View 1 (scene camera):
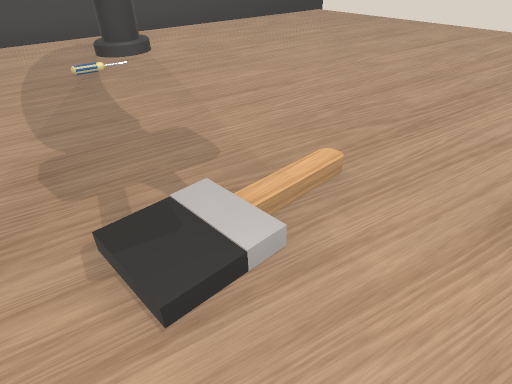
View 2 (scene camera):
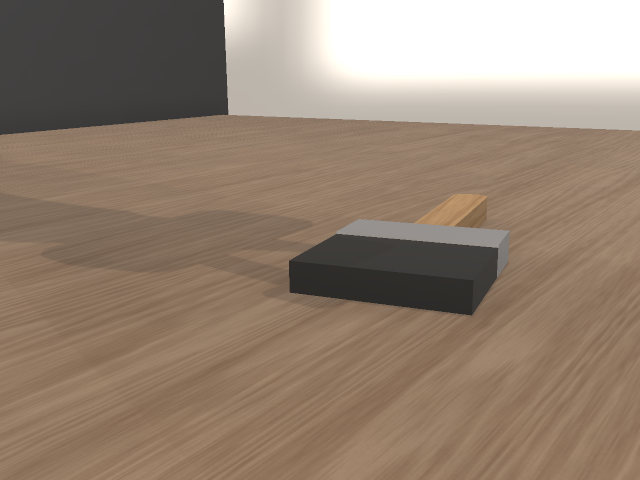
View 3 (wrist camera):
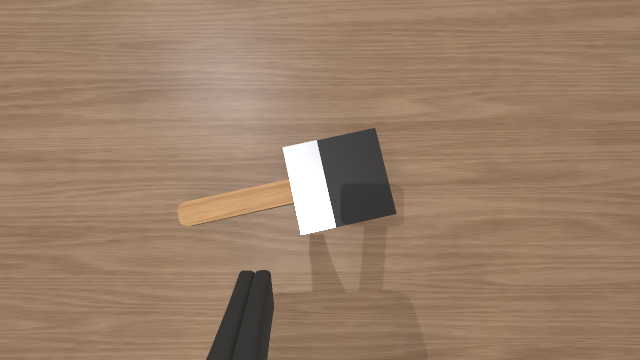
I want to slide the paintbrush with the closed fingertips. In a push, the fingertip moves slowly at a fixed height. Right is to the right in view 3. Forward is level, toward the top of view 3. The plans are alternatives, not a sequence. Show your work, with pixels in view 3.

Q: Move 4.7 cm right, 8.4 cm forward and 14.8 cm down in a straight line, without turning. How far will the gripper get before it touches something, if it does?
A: Path of the gripper's tip: [257, 287] to [356, 142]
Height above the table: 14.4 cm to -0.4 cm
After 15.4 cm, a finger hits the paintbrush at [349, 158].
Answer: About 15.4 cm

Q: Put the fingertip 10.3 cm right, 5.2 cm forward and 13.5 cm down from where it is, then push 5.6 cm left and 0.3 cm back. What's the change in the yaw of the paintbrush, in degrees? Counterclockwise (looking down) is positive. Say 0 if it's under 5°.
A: Center of mass: [306, 188]
Path: [433, 180] to [358, 184]
Looking along the push, its line passes 0.1 cm right of the center of mass.
That leaves almost no lever to turn it.
Answer: 0

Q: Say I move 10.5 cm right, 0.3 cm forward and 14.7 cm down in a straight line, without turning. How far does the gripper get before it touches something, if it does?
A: Path of the gripper's tip: [257, 287] to [433, 246]
Height above the table: 14.4 cm to -0.2 cm
After 17.4 cm, a finger hits the table at [429, 254].
Answer: About 17.4 cm

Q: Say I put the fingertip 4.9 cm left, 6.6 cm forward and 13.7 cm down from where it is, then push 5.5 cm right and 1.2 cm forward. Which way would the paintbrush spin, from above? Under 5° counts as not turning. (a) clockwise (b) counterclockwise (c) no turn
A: Center of mass: [306, 188]
Path: [231, 162] to [303, 146]
Looking along the push, its line passes 3.2 cm left of the center of mass.
Pushing on the left turns it clockwise.
Answer: a

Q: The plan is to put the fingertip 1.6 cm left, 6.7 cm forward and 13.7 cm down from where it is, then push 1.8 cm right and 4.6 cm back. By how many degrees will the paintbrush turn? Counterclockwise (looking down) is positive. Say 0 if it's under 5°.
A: Center of mass: [306, 188]
Path: [274, 160] to [297, 221]
Looking along the push, its line passes 1.5 cm right of the center of mass.
Pushing on the right turns it counterclockwise.
Answer: 31
